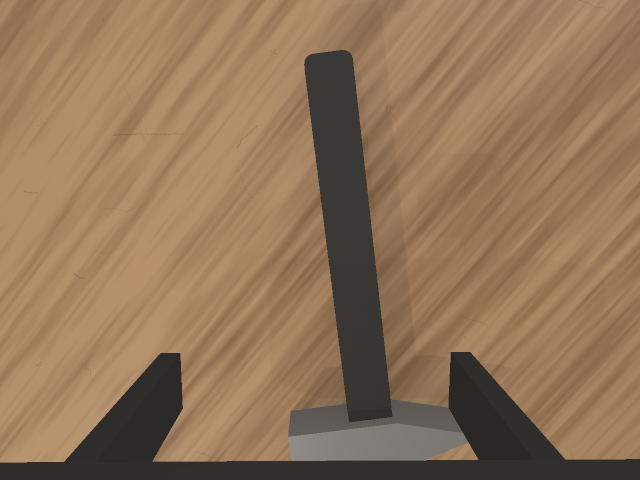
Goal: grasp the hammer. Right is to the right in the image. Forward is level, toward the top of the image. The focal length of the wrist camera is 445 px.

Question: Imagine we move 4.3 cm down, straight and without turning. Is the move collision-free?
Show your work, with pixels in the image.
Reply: Path of the gripper's tip: [315, 380] to [315, 327]
Height above the table: 9.3 cm to 4.9 cm
Nothing is in the way.
Answer: Yes

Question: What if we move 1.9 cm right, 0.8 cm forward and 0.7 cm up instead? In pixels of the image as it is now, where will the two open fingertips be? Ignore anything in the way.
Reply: [247, 363] and [532, 362]

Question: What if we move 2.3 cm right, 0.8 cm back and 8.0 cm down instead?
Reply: [286, 318] and [447, 317]

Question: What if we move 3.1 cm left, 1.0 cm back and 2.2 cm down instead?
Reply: [107, 379] and [333, 378]

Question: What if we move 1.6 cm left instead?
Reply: [124, 380] and [392, 380]

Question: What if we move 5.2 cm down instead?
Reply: [221, 321] and [410, 320]

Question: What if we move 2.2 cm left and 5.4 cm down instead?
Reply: [166, 319] and [354, 319]
